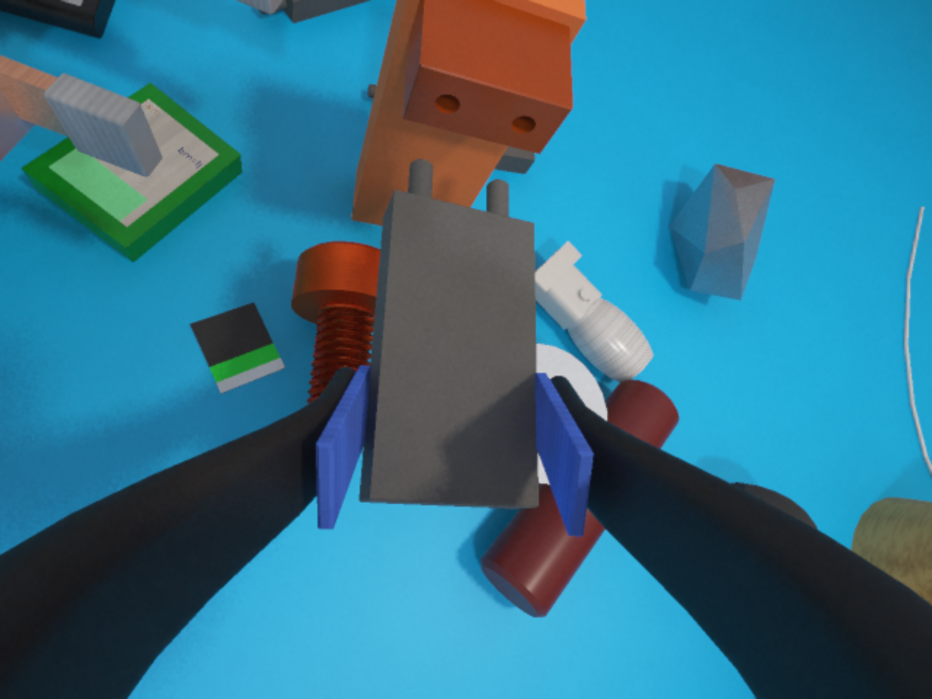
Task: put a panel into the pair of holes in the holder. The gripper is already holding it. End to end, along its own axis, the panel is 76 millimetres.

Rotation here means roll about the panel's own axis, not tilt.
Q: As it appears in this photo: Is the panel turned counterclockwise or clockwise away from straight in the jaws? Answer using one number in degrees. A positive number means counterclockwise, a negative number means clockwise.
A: -18
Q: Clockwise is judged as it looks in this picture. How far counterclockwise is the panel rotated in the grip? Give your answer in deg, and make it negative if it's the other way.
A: -18
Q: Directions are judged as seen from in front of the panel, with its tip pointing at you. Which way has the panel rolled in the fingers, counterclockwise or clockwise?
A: counterclockwise
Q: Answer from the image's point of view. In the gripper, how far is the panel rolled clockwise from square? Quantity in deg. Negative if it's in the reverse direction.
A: 18
